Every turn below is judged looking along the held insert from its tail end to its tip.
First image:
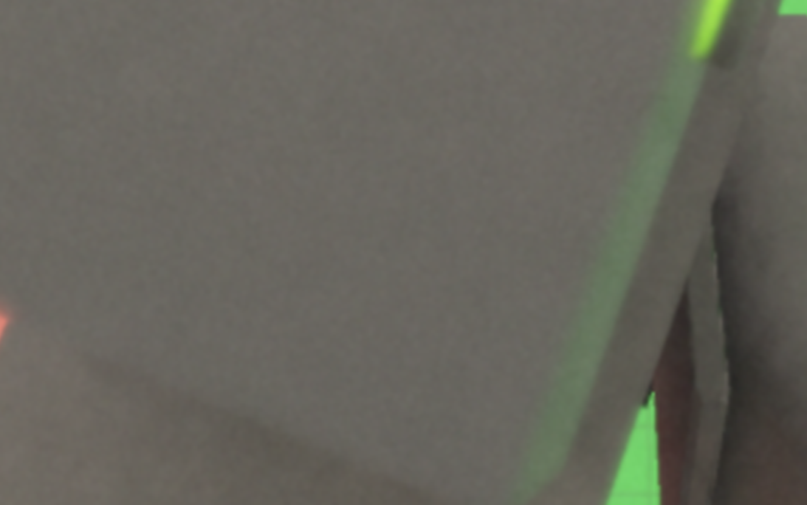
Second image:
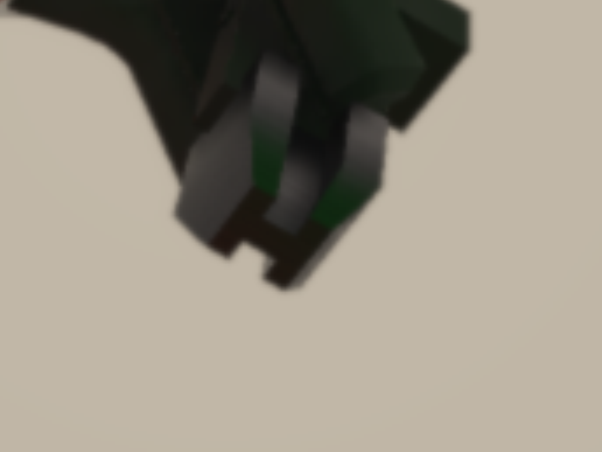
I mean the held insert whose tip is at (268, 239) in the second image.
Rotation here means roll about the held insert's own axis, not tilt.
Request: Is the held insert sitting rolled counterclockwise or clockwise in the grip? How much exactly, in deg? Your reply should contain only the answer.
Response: 20° clockwise
